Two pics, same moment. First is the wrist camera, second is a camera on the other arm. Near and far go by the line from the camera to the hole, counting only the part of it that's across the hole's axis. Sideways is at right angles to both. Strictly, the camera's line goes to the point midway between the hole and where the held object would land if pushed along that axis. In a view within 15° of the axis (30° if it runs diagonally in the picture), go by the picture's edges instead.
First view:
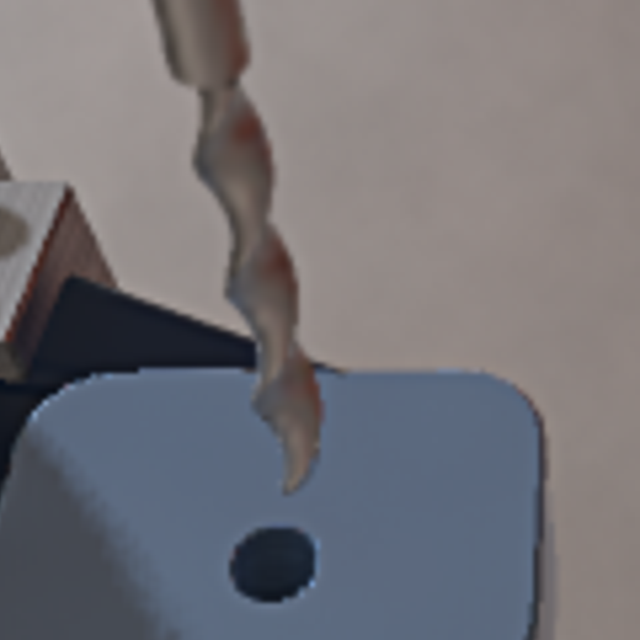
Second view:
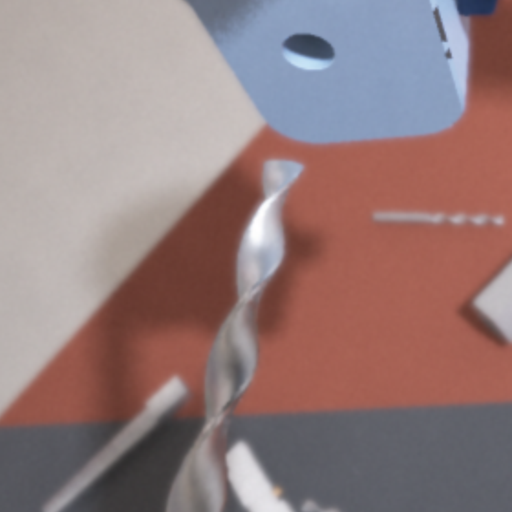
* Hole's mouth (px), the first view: (275, 562)
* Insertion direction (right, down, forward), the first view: [0.02, 0.74, 0.67]
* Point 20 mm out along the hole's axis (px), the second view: (272, 188)
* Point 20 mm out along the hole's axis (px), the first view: (234, 398)
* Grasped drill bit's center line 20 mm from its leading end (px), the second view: (239, 336)
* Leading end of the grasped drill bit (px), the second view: (284, 165)
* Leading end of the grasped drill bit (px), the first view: (300, 467)
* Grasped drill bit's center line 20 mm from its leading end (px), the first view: (258, 278)
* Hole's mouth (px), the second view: (308, 52)
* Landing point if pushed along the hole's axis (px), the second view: (307, 73)
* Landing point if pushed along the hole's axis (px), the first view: (325, 580)
